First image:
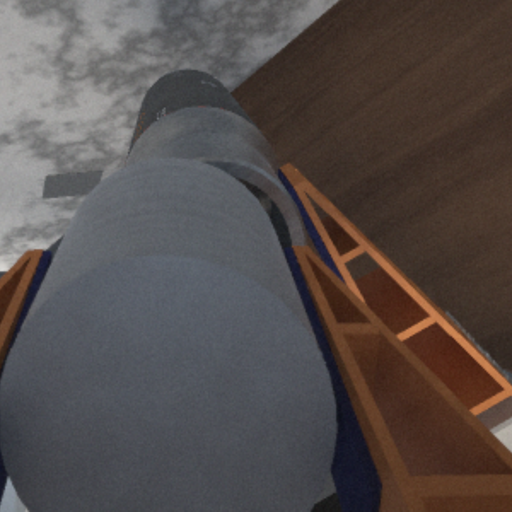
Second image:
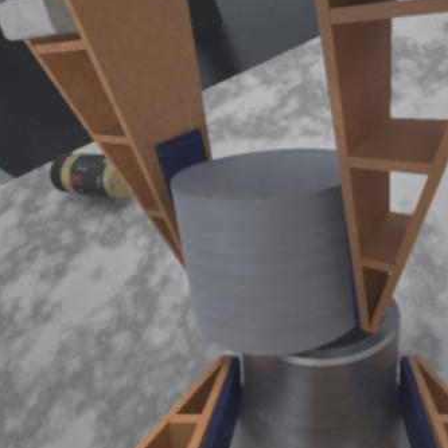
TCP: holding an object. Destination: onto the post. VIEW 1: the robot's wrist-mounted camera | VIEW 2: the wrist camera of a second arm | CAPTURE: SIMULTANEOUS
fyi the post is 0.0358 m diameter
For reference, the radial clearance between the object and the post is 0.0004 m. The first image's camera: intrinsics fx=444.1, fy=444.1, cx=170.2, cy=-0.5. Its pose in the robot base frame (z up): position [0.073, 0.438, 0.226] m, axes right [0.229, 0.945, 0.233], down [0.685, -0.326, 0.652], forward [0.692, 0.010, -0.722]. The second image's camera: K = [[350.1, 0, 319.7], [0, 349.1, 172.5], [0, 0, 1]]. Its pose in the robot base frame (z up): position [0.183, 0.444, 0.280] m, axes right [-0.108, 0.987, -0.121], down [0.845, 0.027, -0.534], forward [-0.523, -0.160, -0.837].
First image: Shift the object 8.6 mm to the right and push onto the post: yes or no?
No. Tilt the object's back end 2.4 degrees to the right and 3.4 degrees nearer to the camera, pivoting on its leading end. Then make that move, and guide it straight on.
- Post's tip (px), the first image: (215, 252)
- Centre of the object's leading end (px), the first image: (171, 264)
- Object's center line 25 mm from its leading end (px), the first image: (166, 385)
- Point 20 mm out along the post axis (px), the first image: (230, 326)
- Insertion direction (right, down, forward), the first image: [-0.01, 0.03, 1.00]
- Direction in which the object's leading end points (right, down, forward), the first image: [0.02, -0.04, 1.00]
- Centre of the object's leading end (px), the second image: (285, 290)
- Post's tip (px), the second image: (320, 303)
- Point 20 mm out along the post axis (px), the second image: (320, 220)
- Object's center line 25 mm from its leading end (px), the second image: (275, 188)
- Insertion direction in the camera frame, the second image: [0.00, 0.98, 0.22]
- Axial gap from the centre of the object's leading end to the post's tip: 1.6 mm
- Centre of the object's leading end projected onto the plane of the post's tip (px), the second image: (285, 296)
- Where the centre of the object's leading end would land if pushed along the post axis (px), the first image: (170, 259)

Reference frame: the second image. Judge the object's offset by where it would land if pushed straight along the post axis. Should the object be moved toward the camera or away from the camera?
toward the camera

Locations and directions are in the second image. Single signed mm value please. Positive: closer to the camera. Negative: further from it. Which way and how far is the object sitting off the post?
-3.3
